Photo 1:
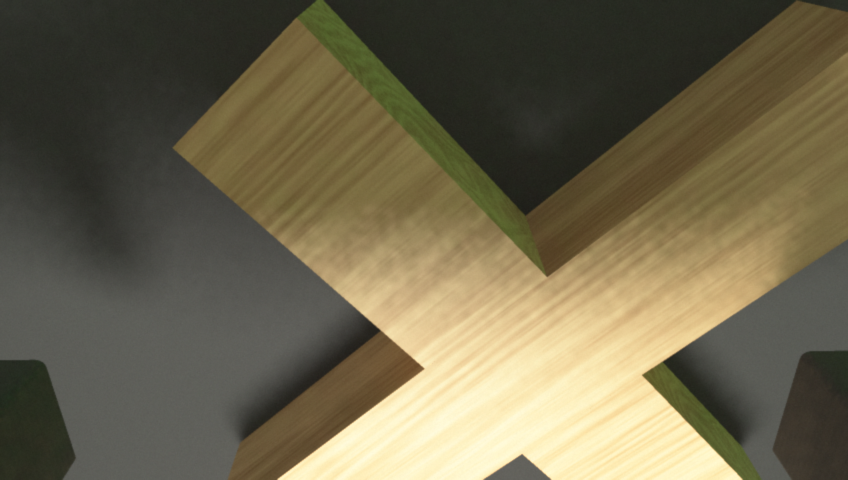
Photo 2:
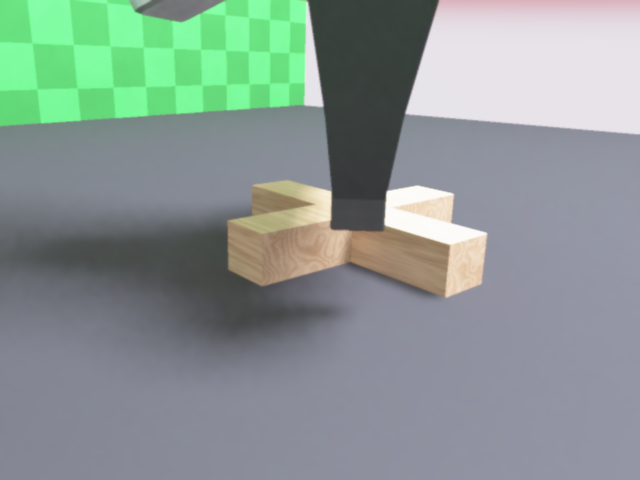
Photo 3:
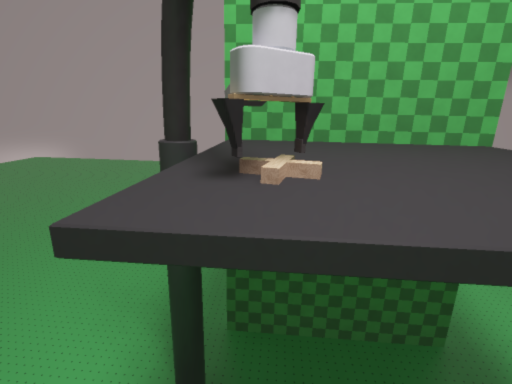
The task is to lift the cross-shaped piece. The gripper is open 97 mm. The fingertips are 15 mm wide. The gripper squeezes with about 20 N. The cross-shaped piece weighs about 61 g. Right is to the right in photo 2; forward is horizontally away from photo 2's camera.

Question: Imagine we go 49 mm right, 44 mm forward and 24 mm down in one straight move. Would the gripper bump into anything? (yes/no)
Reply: yes
